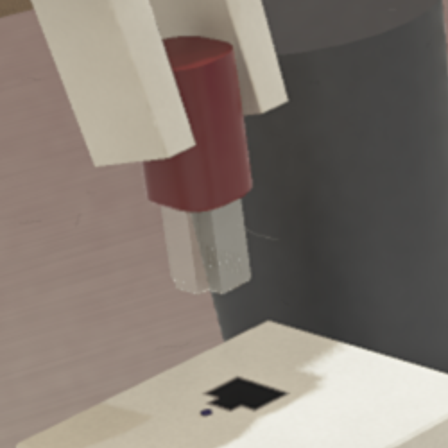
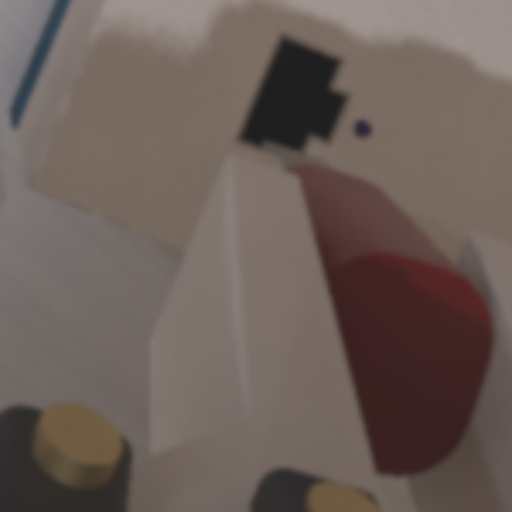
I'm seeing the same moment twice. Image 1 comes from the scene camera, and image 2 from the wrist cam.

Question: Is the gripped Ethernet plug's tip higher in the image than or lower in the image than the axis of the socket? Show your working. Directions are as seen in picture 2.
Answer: Tip at (277, 207), socket at (290, 99)
Gap along the axis ≈ 17.4 mm
Pushed straight in, it lands at (244, 153)
Its miss has a component of 53.0 px down in the image
Scale that way ≈ 9.26 px/mm
Offset = 53.0 / 9.26 = 5.7 mm
Answer: Lower
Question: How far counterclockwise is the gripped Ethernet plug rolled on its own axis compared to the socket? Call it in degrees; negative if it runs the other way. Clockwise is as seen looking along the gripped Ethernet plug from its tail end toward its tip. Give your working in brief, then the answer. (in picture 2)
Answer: Across its tip, its midline runs from (258, 265) to (296, 150)
Matched to the socket, that would run from (254, 264) to (300, 151)
So it's rolled about 4° counterclockwise
Answer: 4
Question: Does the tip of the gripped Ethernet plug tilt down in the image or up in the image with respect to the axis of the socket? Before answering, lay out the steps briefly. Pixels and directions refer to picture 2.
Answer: Tip at (277, 207)
30 mm back along its center line: (358, 321)
If it were straight, that would be at (354, 335)
The difference has a component of 14.2 px up in the image
At about 12.62 px/mm, that's 14.2 / 12.62 = 1.1 mm
Its tail end leans asin(1.1 / 30) = 2° that way, so its tip points down in the image
Answer: Down
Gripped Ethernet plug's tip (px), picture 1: (211, 279)
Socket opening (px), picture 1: (246, 393)
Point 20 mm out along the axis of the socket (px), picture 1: (227, 278)
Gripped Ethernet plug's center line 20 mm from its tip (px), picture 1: (195, 164)
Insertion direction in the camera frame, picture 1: [0.16, 0.93, 0.34]
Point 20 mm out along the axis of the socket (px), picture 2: (334, 156)
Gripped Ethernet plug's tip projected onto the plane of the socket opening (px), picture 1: (227, 378)
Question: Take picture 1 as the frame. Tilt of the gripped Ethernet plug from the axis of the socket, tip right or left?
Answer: Left
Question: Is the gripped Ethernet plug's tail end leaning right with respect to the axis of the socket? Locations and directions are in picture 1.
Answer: Yes
